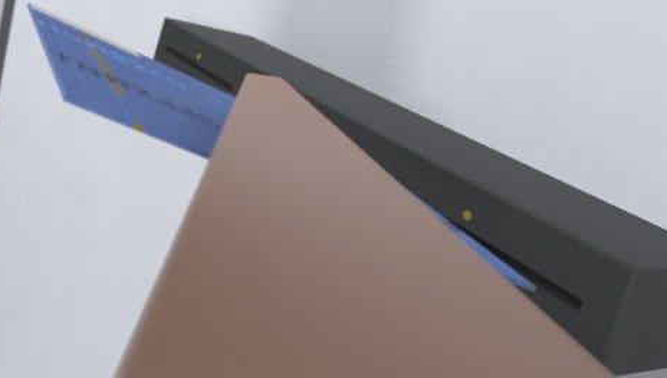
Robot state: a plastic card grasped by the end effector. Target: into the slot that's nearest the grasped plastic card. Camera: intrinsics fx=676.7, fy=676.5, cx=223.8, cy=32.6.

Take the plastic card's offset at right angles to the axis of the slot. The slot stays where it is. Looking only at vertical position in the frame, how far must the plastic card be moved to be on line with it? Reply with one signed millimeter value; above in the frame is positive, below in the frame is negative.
-3.7 mm
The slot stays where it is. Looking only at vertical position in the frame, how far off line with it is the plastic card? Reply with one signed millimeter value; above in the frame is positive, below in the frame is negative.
+3.7 mm
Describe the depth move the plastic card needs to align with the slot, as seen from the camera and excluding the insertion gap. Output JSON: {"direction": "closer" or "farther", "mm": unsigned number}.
{"direction": "farther", "mm": 4.0}
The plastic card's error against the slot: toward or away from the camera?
Toward
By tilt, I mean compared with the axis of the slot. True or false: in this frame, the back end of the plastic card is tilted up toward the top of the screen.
True
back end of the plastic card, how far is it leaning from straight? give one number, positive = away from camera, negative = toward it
+3°
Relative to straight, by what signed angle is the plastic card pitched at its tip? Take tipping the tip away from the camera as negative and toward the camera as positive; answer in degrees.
+3°
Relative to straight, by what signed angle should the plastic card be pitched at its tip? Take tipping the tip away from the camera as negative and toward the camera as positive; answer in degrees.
-3°
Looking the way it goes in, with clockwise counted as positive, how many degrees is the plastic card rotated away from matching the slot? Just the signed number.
+3
